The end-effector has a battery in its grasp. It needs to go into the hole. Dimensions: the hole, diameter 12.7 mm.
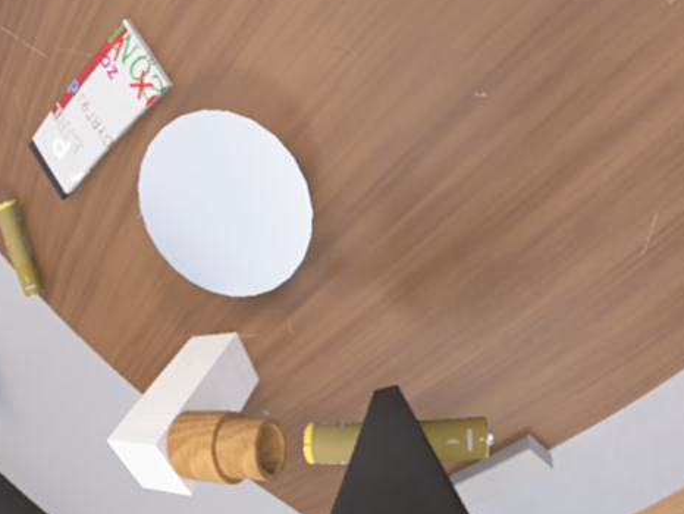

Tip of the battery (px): [309, 443]
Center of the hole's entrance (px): [271, 449]
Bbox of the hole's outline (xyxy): [259, 426, 283, 472]
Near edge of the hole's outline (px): [259, 449]
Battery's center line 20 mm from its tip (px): [388, 442]
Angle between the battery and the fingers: 80°
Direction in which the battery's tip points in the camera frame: [-0.97, 0.08, 0.21]
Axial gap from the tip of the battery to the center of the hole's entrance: 12 mm
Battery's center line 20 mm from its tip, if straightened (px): [385, 442]
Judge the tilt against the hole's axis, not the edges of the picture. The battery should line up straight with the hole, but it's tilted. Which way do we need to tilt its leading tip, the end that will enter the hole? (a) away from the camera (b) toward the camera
a
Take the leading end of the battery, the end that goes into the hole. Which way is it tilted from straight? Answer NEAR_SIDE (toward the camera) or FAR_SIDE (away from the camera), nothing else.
NEAR_SIDE
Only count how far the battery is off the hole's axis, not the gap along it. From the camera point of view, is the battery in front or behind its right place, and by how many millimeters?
In front, 2 mm
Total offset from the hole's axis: 3 mm
